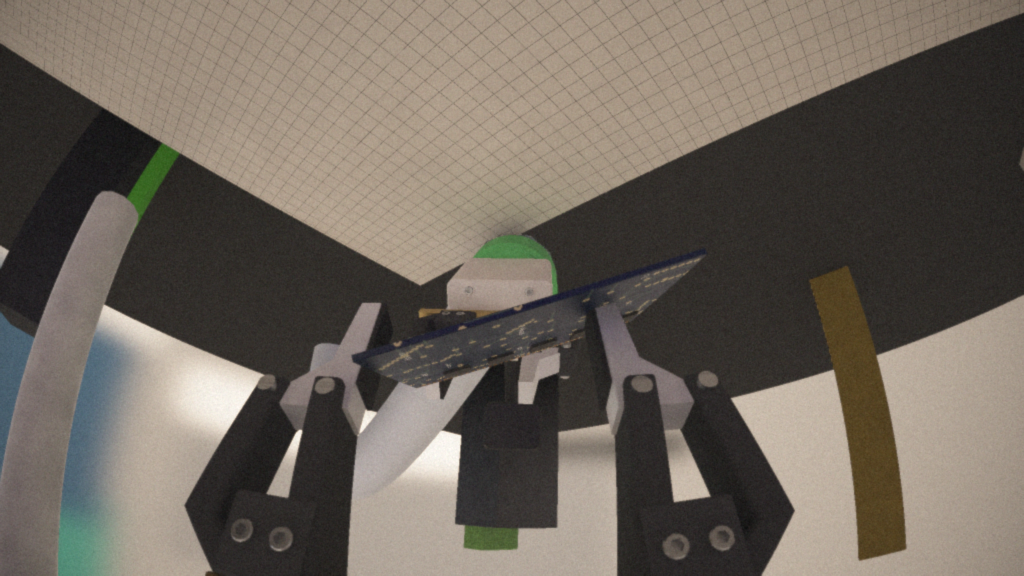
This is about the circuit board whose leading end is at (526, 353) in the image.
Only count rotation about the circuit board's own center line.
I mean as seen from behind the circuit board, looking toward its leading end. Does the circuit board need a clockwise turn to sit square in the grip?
Yes
